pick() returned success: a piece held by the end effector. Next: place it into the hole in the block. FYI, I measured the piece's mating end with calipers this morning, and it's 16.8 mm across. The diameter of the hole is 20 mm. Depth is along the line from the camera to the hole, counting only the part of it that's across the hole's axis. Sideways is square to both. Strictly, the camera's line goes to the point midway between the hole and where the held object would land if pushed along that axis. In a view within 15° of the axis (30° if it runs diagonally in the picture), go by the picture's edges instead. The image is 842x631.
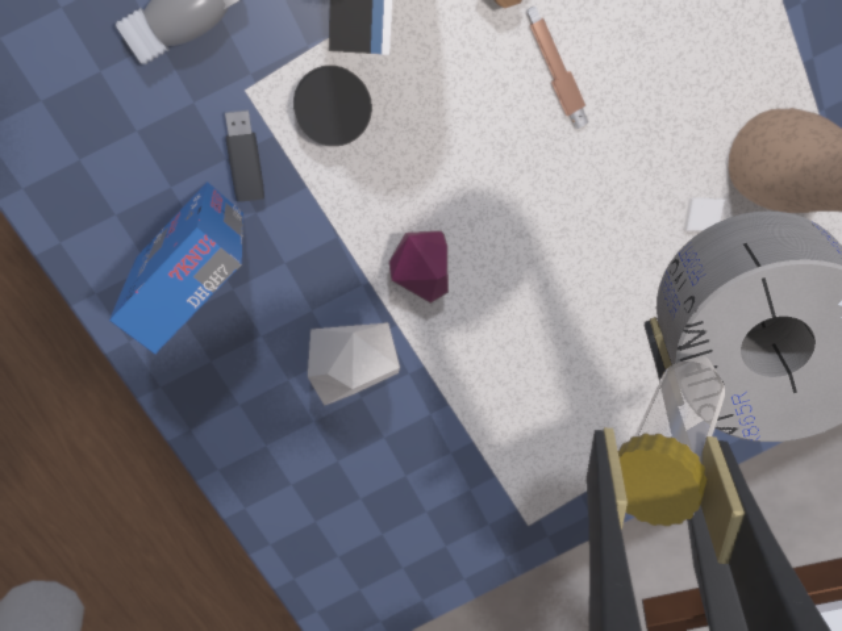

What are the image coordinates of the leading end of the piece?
(702, 362)
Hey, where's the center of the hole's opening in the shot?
(777, 347)
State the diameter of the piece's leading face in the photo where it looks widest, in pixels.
16 px
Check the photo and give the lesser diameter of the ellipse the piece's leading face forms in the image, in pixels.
13 px
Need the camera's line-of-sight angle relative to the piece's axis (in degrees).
30 degrees
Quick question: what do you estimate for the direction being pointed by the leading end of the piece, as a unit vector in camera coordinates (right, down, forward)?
[0.46, -0.42, 0.78]
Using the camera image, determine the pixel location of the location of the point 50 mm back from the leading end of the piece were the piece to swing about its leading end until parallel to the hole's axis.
(747, 476)
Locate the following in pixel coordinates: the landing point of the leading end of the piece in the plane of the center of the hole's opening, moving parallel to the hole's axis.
(701, 358)
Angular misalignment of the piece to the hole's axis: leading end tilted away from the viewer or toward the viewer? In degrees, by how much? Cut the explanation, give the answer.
away, 12 degrees
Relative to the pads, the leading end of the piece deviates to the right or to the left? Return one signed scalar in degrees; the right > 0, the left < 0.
+22
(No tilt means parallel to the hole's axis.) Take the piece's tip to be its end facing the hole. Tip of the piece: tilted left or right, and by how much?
Right by 18°
